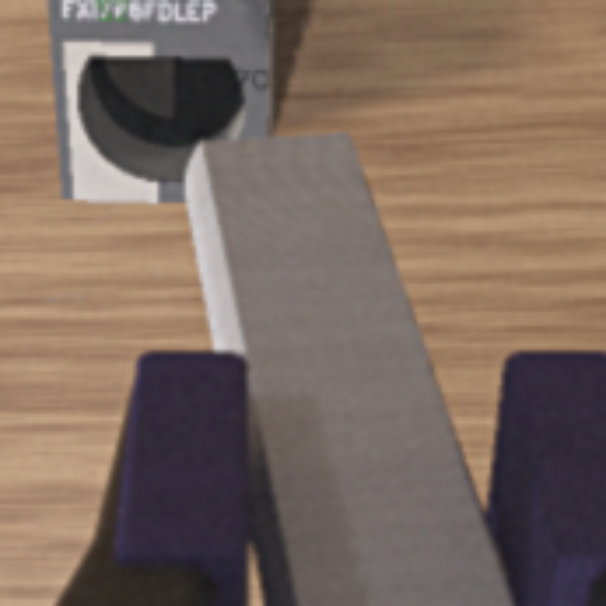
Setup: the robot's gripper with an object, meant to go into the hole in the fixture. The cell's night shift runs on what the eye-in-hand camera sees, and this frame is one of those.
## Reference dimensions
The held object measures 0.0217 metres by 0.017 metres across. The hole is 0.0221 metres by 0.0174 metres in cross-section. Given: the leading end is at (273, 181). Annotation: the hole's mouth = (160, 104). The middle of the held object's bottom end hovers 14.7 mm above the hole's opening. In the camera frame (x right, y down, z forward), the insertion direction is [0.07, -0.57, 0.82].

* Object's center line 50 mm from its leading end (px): (346, 454)
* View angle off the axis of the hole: 22°
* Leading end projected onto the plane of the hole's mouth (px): (278, 135)
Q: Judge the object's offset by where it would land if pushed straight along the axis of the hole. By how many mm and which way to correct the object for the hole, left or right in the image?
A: 15.9 mm left
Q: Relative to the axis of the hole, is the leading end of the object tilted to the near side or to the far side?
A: Near side
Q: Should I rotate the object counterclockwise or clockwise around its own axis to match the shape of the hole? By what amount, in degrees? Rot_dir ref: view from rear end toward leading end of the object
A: 0°
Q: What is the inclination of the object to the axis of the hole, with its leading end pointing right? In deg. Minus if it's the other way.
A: -13
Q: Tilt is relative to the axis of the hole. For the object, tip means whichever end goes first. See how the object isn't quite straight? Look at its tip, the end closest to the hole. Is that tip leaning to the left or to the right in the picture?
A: Left
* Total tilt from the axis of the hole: 14°
